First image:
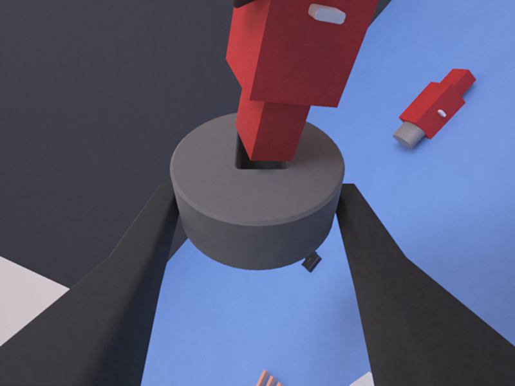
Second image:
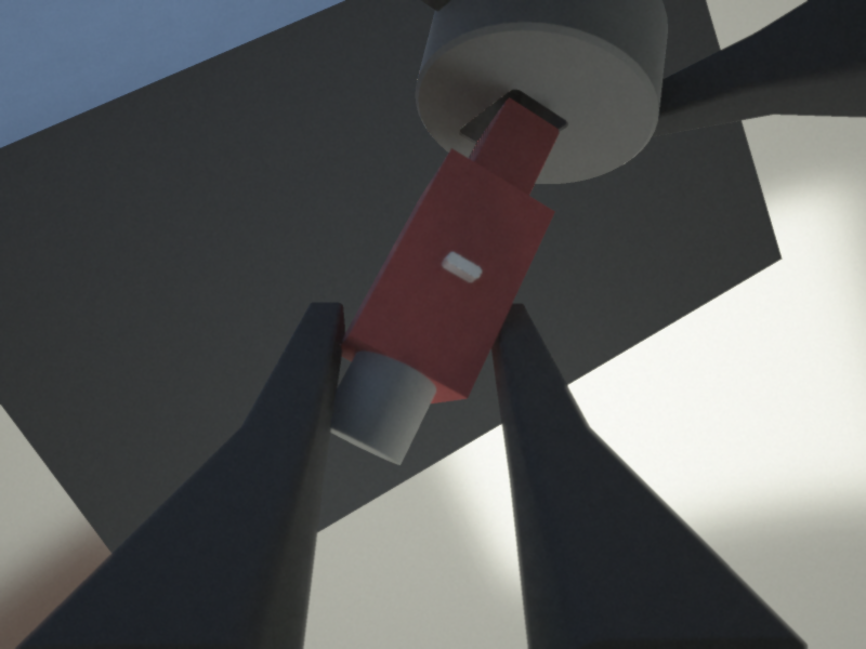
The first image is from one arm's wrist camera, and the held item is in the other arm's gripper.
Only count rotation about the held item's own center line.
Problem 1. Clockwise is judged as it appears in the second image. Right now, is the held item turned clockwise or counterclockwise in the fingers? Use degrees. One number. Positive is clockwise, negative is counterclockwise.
15.0

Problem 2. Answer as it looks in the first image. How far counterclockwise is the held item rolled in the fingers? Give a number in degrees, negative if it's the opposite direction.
-15.0
